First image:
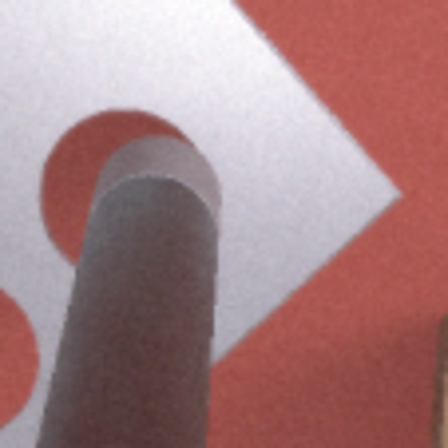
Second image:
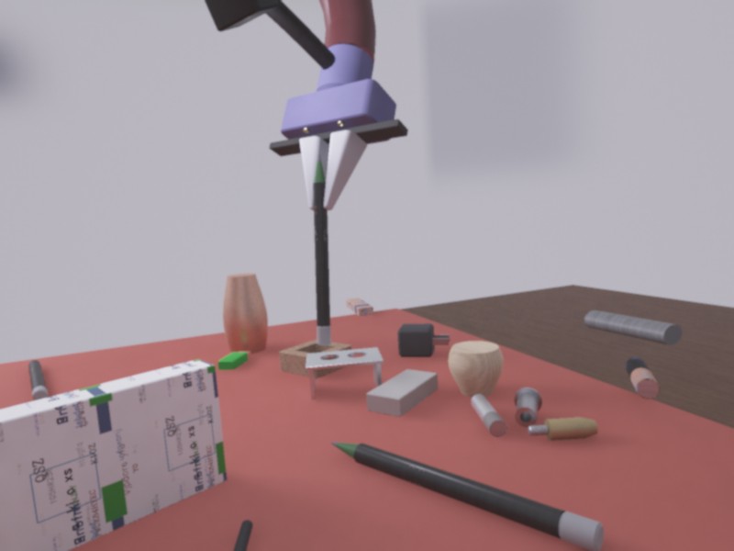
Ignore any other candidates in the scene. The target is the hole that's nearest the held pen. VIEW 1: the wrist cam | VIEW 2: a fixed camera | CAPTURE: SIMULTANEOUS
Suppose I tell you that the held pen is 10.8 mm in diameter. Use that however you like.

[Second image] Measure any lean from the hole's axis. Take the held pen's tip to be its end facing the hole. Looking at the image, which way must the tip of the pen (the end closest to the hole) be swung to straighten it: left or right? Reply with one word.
right
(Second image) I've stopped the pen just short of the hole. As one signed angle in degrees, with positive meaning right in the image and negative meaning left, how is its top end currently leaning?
3°
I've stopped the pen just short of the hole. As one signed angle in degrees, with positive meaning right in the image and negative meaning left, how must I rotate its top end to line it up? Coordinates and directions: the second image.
-3°
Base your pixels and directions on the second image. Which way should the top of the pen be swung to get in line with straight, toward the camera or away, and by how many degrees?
Toward the camera, 4°
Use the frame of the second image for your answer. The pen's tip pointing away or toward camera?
toward
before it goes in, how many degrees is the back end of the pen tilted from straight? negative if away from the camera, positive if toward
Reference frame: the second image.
-4°
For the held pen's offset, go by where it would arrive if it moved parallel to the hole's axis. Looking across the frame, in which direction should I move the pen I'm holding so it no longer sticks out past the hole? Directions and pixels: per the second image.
To the right.
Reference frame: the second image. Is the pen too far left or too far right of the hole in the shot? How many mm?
Left, 4 mm
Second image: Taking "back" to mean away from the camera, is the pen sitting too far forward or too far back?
too far back
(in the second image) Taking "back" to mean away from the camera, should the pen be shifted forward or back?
forward
